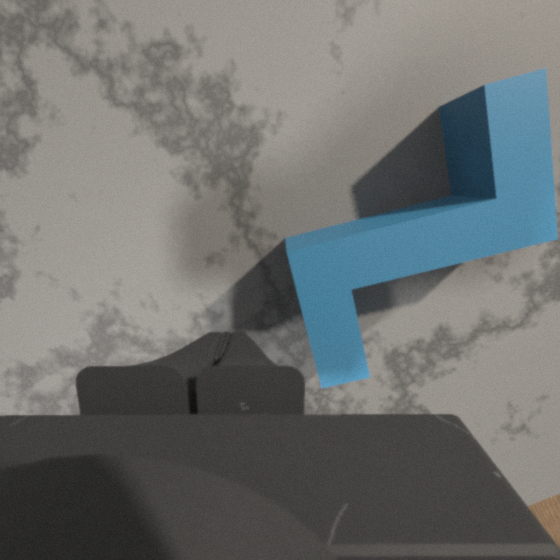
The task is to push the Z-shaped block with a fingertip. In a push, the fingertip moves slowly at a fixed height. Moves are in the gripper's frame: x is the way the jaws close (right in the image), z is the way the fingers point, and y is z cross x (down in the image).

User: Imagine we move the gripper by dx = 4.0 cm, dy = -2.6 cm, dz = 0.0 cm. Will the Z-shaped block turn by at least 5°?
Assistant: No.

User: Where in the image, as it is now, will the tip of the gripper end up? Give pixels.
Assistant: (330, 283)

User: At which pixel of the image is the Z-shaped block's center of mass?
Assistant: (405, 238)

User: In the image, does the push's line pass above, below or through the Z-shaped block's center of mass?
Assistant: Through it

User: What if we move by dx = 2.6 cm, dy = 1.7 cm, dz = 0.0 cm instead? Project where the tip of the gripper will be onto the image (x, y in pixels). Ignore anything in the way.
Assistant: (293, 386)

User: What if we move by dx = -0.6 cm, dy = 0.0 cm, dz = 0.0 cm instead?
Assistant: (212, 346)
